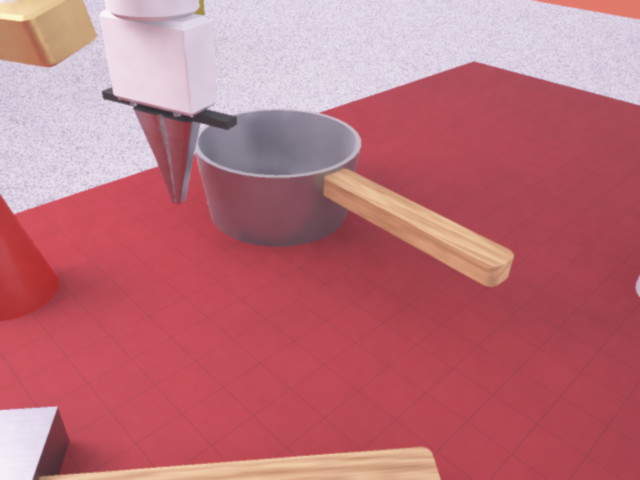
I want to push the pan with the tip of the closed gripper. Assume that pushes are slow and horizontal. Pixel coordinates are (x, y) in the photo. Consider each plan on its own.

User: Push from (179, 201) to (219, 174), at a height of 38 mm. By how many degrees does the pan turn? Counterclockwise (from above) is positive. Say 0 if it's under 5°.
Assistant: -13

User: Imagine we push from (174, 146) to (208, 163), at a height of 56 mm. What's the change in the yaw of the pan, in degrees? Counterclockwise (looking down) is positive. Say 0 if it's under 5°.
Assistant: 14

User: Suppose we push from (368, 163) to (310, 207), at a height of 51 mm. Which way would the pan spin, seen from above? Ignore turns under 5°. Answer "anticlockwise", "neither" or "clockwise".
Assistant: clockwise
